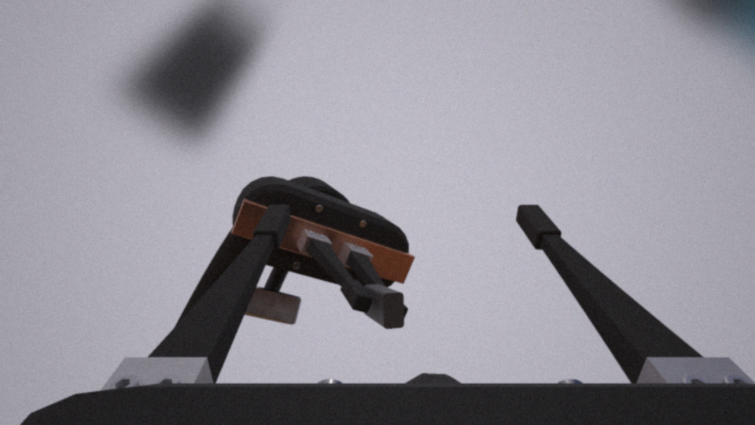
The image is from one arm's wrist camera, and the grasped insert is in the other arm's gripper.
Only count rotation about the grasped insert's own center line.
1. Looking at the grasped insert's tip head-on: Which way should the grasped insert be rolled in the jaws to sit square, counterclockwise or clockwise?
clockwise
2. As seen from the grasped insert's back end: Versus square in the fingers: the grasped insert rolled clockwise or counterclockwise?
clockwise
